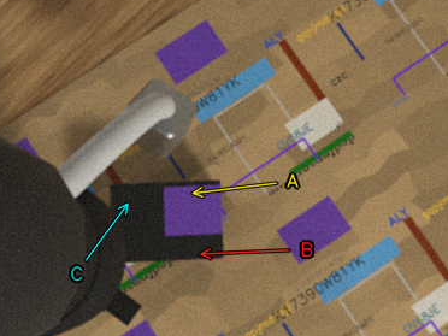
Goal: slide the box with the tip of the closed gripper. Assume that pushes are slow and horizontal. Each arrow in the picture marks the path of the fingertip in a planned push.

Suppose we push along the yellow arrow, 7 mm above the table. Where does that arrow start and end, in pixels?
From (276, 183) to (193, 193)

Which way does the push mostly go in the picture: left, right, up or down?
left

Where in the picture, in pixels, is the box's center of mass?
(168, 223)

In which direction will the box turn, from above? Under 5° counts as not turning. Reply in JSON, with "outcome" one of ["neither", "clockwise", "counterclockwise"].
{"outcome": "counterclockwise"}
